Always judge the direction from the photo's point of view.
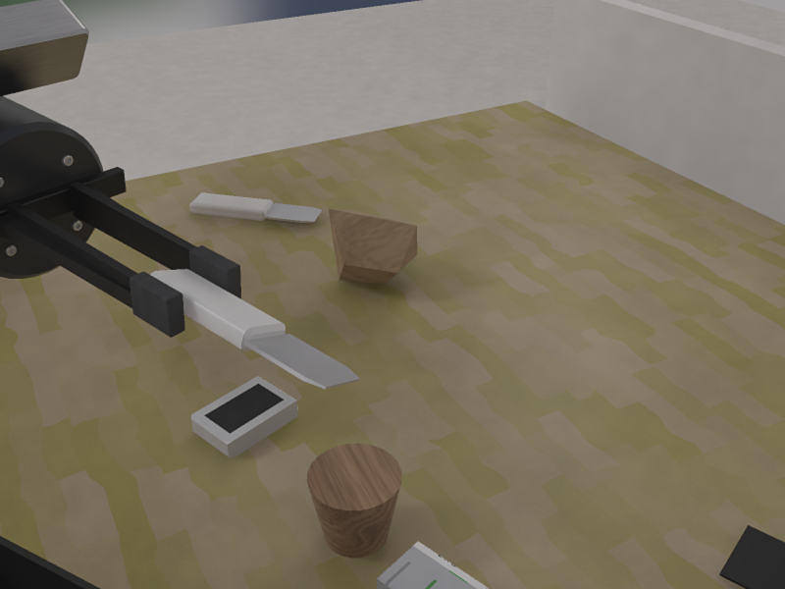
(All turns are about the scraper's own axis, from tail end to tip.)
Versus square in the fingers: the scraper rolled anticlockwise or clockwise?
Clockwise
